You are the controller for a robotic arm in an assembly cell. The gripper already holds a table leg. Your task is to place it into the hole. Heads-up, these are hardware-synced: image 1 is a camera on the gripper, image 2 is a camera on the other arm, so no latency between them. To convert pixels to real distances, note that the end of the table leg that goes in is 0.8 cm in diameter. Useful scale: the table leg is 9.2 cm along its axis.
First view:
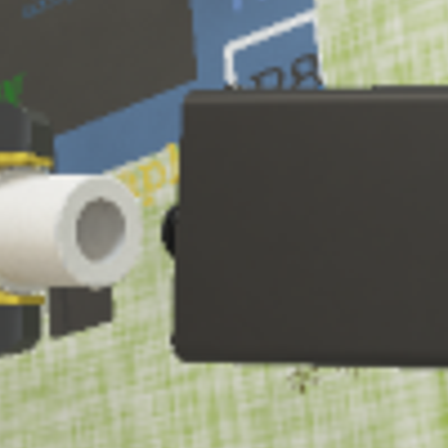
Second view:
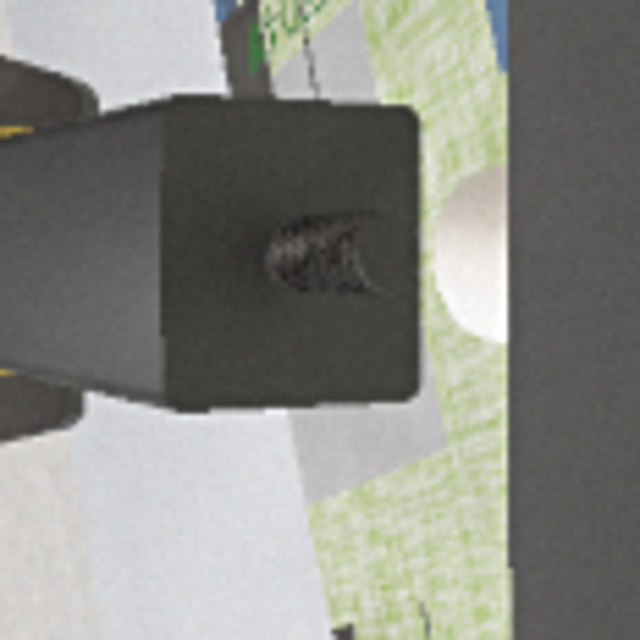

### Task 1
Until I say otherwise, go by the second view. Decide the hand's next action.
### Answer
It's lined up and straight, so guide it straight in.
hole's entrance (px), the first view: (101, 231)
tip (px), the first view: (182, 231)
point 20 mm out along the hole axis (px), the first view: (199, 231)
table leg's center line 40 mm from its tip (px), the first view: (423, 232)
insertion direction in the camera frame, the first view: [-0.82, -0.02, 0.57]
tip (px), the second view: (390, 253)
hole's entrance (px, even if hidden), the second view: (500, 253)
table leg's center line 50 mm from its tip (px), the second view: (142, 253)
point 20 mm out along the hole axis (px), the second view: (371, 253)
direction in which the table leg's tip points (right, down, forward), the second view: [0.66, 0.00, -0.75]
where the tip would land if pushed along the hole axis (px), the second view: (500, 253)
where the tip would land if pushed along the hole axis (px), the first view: (101, 231)
